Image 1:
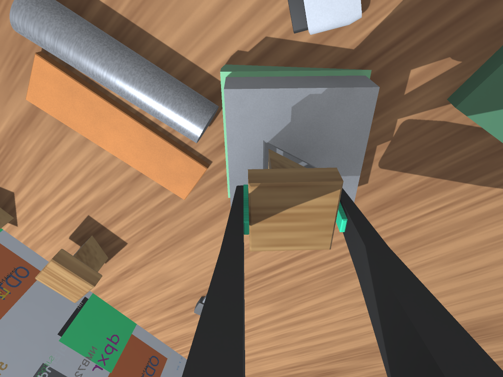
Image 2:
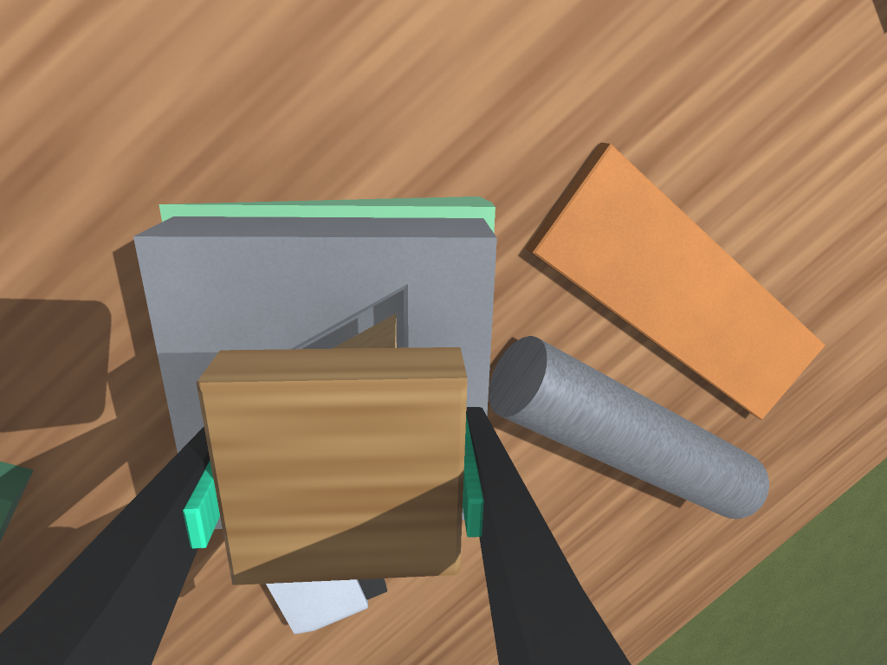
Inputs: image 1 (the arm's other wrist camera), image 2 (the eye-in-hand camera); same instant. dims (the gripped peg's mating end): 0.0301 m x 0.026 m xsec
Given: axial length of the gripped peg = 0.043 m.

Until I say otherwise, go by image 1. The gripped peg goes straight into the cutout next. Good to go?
Yes. It's lined up and straight, so guide it straight in.
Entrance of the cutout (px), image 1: [283, 171]
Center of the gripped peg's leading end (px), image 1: [283, 172]
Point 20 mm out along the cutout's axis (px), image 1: [287, 191]
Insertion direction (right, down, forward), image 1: [-0.03, -0.56, 0.82]
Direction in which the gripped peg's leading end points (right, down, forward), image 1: [-0.03, -0.56, 0.83]
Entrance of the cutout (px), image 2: [359, 365]
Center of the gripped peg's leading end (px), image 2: [360, 373]
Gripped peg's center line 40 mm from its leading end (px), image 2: [342, 481]
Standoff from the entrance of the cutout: 2.1 mm
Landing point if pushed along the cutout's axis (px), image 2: [360, 369]
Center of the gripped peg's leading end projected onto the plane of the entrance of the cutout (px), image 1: [282, 170]
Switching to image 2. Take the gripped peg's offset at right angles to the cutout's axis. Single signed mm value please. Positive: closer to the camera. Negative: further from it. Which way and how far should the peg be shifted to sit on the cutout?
1.0
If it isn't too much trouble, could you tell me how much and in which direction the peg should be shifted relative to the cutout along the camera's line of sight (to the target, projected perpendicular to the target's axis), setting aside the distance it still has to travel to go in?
1.0 mm toward the camera
